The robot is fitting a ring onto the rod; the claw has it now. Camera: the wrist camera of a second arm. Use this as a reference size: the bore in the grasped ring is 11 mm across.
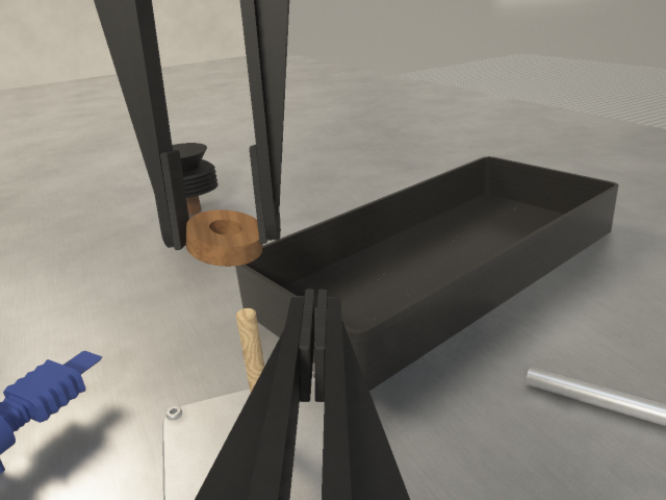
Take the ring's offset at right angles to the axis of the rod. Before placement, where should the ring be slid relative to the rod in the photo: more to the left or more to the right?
It should be slid more to the right.
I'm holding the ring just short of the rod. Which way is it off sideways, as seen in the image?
Left.
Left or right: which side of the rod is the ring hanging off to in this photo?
left
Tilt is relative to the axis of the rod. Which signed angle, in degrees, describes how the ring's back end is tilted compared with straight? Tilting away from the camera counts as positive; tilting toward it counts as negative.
-6°
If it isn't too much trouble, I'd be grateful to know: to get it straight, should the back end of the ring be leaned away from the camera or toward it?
Away
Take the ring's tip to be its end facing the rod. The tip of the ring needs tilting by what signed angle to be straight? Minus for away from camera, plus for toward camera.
+6°
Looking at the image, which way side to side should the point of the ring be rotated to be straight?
Right
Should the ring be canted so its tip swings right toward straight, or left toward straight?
Right
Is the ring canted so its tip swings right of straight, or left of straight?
Left
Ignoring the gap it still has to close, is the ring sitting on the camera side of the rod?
No
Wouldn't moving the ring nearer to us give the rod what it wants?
Yes
